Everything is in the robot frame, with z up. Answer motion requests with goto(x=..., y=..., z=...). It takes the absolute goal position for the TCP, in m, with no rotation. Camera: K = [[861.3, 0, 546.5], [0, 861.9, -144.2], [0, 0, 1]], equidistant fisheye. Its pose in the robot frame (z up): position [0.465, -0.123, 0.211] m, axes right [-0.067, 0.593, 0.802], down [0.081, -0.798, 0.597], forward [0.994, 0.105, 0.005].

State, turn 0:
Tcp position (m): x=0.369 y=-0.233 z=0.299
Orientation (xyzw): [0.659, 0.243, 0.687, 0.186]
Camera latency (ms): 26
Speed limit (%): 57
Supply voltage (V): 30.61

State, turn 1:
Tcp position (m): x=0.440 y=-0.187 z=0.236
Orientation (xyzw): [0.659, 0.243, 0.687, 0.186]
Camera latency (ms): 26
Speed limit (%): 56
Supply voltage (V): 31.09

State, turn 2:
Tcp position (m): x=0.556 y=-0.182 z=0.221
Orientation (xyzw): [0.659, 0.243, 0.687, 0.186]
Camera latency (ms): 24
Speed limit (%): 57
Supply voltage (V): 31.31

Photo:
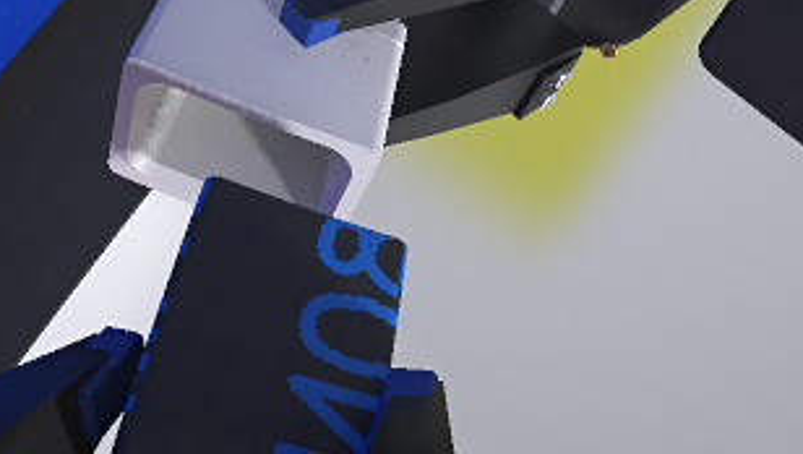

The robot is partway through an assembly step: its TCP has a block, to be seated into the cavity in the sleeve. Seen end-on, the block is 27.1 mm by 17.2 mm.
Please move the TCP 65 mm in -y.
goto(x=0.556, y=-0.247, z=0.221)

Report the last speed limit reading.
57%
